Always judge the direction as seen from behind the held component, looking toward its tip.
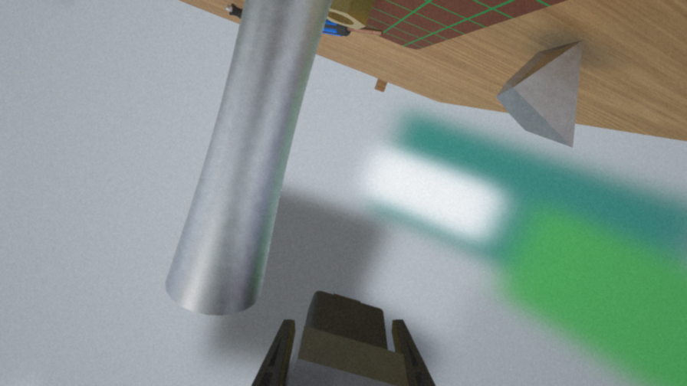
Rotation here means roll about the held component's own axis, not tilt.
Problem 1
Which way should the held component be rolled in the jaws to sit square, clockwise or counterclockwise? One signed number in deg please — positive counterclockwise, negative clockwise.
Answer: 18.5
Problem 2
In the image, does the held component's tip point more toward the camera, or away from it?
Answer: away
